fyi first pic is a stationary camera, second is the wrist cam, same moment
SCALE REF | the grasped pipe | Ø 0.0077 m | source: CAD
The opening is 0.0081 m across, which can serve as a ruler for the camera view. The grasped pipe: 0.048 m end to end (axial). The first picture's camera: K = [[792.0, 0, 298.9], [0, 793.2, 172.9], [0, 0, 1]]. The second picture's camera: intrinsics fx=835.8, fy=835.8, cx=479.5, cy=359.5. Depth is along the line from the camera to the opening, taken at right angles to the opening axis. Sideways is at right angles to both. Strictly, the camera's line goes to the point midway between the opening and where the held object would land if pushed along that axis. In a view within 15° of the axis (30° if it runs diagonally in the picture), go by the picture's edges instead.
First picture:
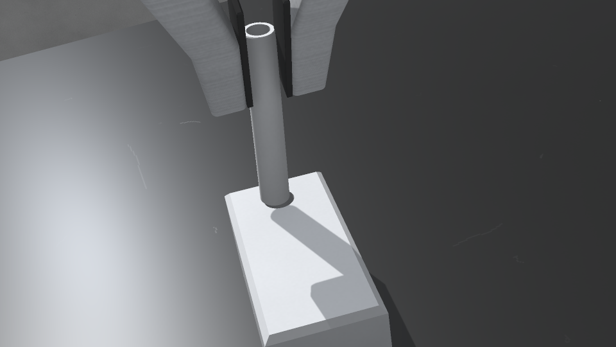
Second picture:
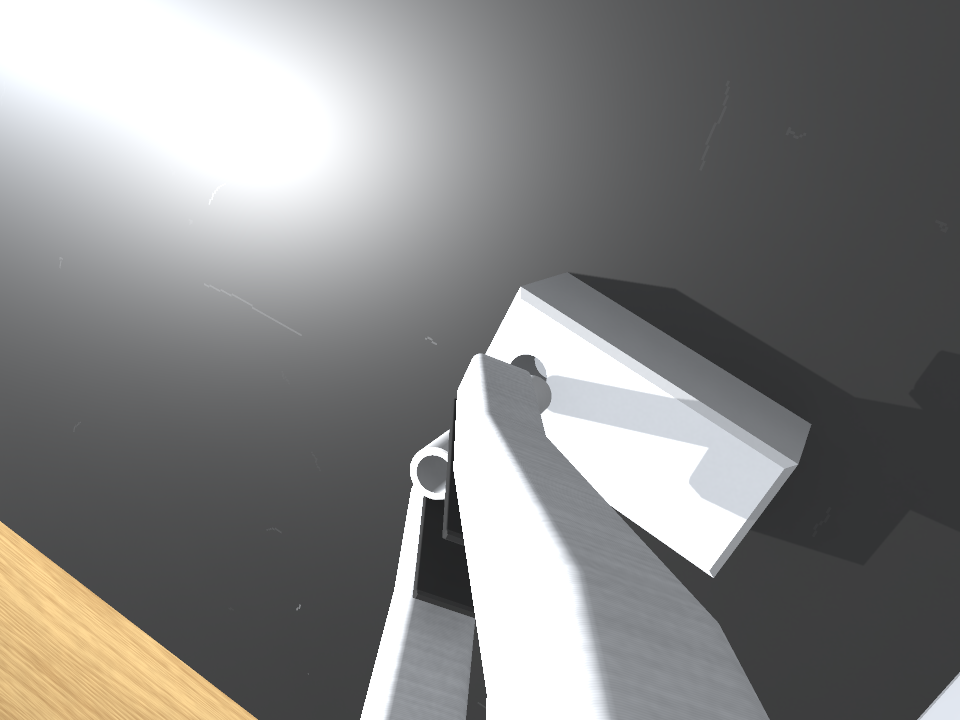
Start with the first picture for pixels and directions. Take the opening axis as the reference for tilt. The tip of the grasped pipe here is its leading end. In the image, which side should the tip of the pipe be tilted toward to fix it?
Right
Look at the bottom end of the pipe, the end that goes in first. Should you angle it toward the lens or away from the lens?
toward
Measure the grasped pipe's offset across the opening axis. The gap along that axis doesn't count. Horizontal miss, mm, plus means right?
-0.9 mm
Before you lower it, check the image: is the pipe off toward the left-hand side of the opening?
Yes
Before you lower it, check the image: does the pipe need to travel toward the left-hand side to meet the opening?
No
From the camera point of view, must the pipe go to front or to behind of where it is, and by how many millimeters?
To behind, 3.7 mm
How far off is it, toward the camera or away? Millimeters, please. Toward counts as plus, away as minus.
+3.7 mm
